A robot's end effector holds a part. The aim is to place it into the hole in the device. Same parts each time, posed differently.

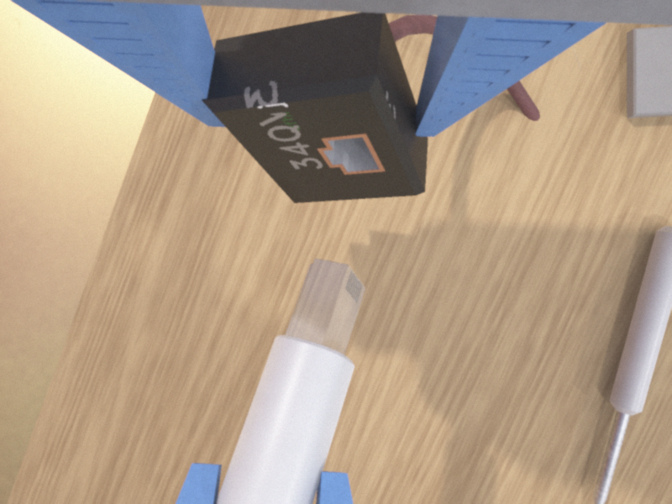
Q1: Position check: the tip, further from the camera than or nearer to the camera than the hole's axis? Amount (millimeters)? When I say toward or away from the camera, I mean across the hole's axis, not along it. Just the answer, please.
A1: further, 0.1 mm
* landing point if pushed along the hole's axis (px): x=354, y=155

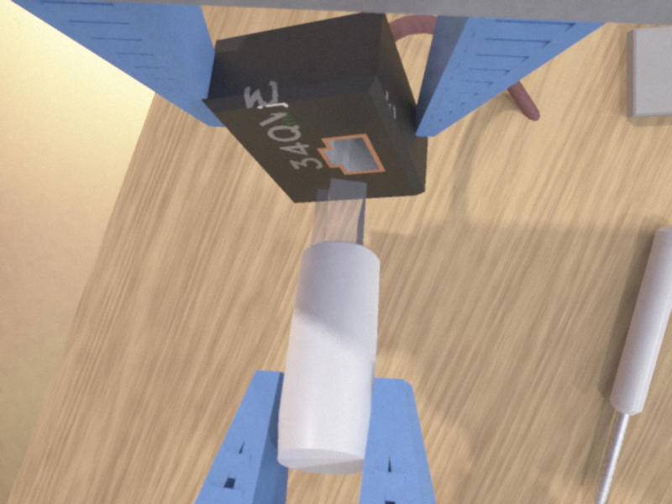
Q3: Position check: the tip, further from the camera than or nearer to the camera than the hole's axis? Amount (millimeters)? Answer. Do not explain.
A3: nearer, 1.9 mm
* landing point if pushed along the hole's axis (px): x=350, y=150

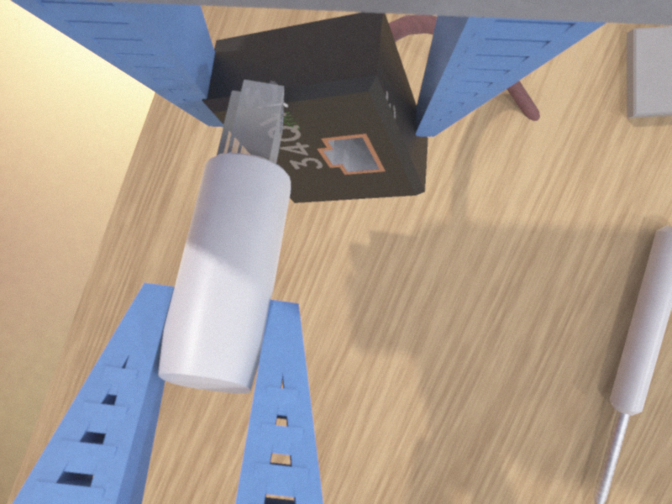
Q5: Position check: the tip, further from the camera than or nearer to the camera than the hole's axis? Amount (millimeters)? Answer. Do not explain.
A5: nearer, 14.4 mm
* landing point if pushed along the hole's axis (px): x=266, y=97

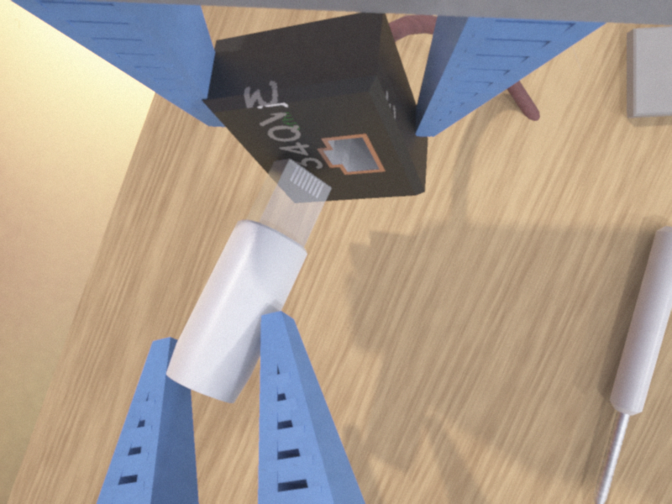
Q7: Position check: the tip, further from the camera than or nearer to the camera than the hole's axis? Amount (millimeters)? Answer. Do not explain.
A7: further, 6.9 mm
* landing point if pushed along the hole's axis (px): x=304, y=165

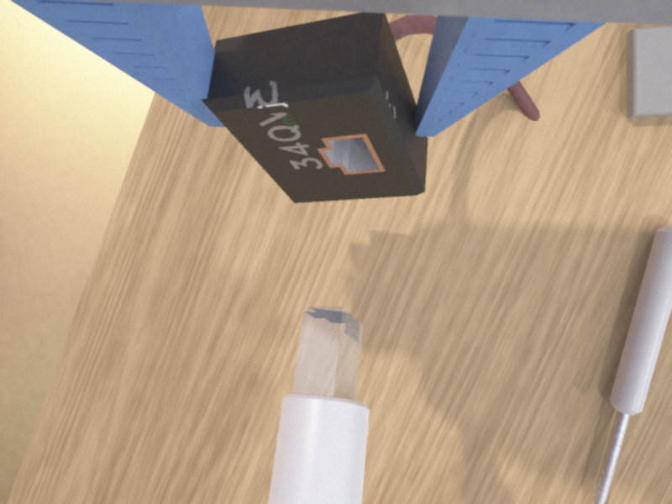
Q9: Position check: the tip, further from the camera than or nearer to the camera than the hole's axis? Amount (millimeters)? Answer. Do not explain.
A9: 0.0 mm
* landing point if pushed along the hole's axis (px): x=354, y=155

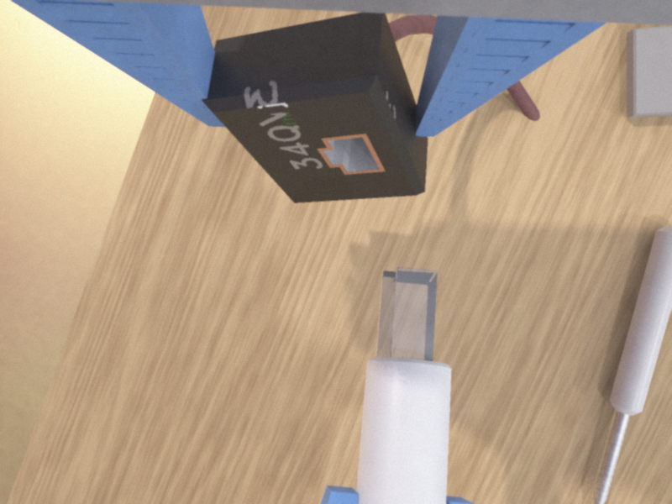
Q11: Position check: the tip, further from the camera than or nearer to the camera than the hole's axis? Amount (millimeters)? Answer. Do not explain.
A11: nearer, 4.3 mm
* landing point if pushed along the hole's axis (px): x=421, y=148

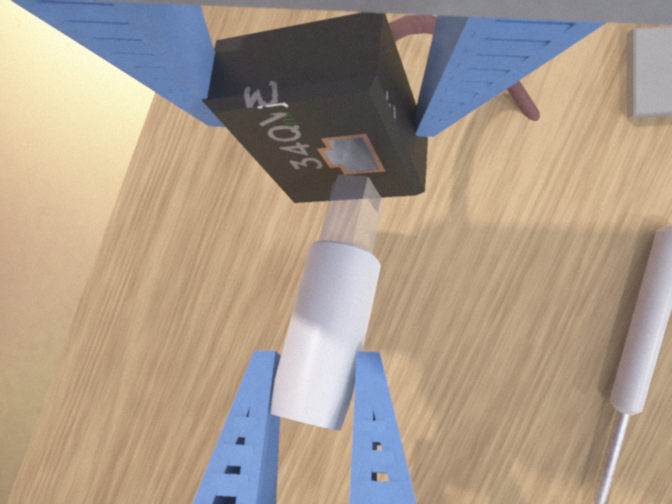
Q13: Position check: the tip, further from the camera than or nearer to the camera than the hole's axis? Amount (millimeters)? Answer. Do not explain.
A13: further, 6.1 mm
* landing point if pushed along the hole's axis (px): x=363, y=171

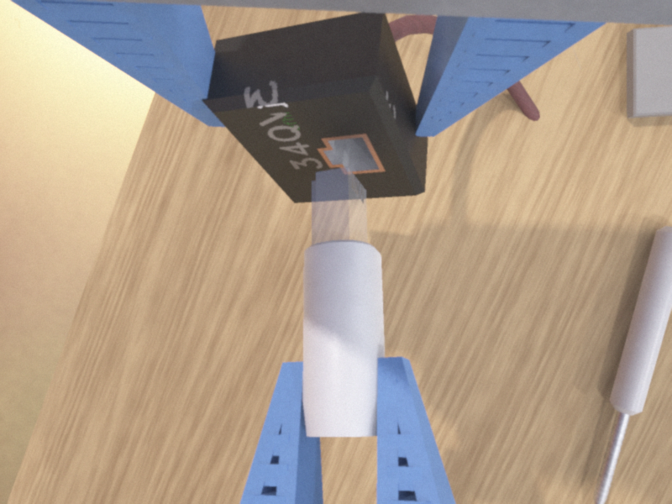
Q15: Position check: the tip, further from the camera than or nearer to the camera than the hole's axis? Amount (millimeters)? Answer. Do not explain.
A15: further, 0.7 mm
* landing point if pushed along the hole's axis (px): x=344, y=156
